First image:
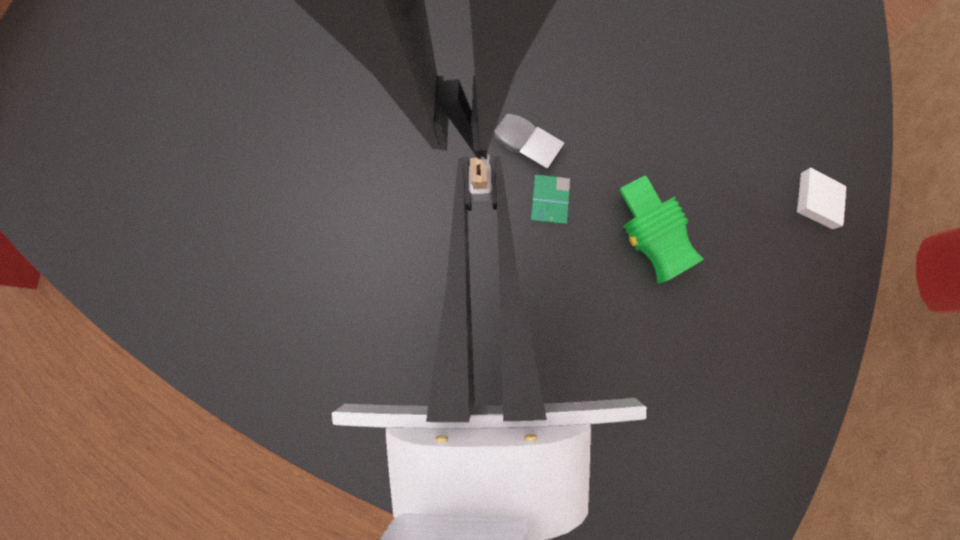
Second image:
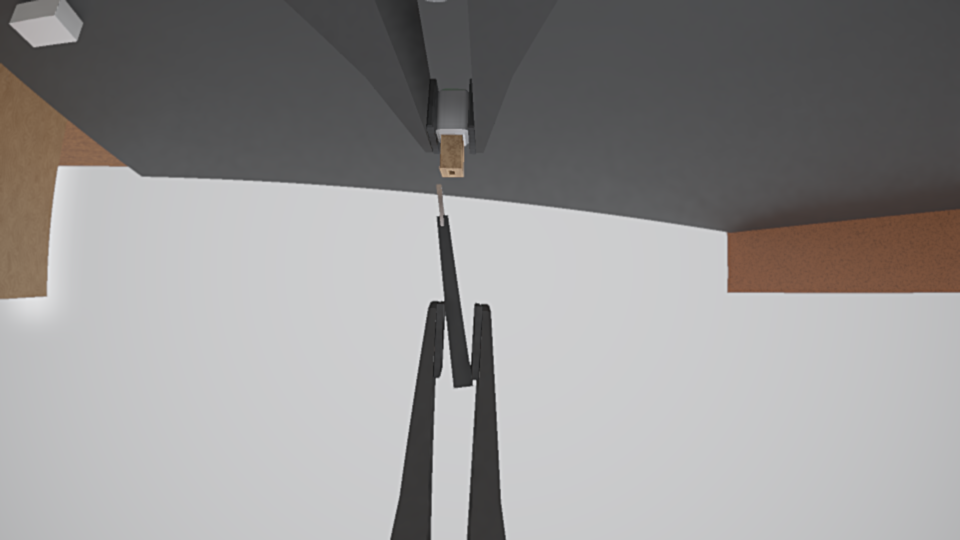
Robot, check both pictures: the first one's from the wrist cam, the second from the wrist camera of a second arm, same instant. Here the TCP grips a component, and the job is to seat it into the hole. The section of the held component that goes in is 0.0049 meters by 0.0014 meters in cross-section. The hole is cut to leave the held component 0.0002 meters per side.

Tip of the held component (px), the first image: [487, 162]
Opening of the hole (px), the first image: [478, 169]
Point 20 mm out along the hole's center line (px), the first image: [475, 151]
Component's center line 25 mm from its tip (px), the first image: [473, 137]
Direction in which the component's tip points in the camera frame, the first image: [0.19, 0.12, 0.97]
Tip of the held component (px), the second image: [439, 186]
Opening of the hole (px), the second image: [451, 172]
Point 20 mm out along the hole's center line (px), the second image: [449, 242]
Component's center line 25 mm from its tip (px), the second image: [449, 272]
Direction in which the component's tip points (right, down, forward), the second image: [-0.12, -0.99, 0.03]
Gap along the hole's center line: 3.6 mm
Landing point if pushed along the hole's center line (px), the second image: [439, 174]
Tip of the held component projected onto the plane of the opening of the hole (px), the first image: [487, 165]

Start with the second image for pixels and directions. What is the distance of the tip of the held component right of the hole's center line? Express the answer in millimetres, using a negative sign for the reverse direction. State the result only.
-3.5

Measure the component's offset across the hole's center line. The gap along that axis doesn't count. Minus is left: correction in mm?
3.5 mm

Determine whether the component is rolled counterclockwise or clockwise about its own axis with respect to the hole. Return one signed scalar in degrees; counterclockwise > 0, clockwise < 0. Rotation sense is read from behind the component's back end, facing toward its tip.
-3

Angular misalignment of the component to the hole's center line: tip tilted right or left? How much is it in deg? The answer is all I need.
8° left

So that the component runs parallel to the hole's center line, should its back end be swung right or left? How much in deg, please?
8° left

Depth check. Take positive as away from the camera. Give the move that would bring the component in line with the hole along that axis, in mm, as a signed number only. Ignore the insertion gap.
-1.8

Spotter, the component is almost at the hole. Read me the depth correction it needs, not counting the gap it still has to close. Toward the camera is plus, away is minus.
+1.8 mm

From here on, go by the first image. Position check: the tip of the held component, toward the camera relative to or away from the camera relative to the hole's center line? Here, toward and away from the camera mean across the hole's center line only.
Away

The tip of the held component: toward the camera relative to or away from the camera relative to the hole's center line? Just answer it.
Away
